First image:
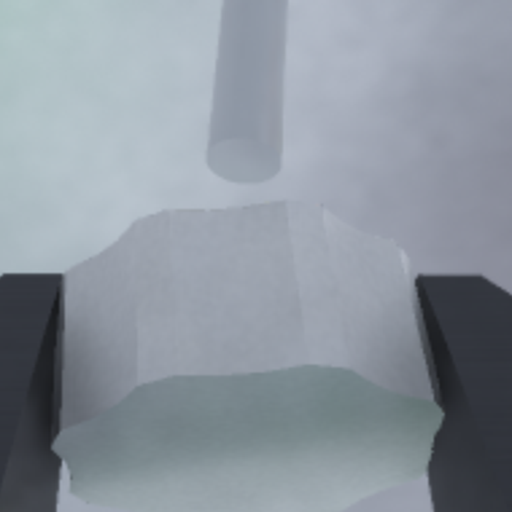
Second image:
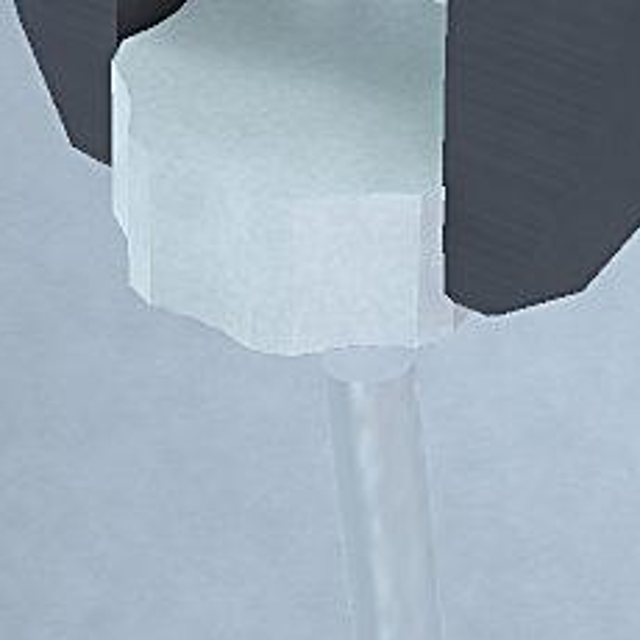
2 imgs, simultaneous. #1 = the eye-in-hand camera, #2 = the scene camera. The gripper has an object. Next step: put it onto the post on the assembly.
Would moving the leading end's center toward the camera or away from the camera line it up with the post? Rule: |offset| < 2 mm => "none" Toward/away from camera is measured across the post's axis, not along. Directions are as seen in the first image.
Toward
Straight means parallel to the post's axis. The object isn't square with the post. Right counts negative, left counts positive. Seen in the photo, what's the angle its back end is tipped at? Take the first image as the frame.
-9°
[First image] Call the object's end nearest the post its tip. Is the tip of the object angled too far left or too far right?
Too far left
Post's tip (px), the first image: (243, 161)
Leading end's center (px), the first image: (234, 297)
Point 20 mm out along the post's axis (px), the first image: (231, 338)
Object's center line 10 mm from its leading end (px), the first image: (244, 397)
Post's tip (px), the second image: (368, 359)
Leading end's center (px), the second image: (322, 238)
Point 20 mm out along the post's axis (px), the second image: (345, 151)
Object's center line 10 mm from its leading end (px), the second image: (324, 138)
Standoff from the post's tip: 13.7 mm
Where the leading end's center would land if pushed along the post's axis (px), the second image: (337, 379)
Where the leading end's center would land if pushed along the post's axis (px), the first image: (242, 183)
